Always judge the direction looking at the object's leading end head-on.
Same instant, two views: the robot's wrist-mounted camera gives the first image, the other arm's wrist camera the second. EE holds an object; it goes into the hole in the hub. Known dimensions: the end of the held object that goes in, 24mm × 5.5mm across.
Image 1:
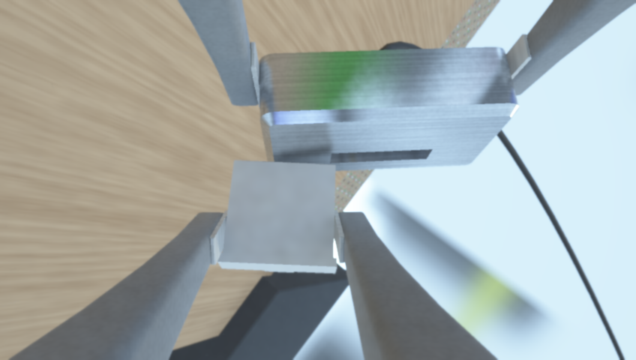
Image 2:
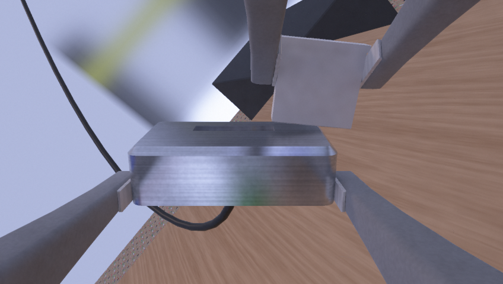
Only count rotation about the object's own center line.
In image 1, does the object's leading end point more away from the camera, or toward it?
Away
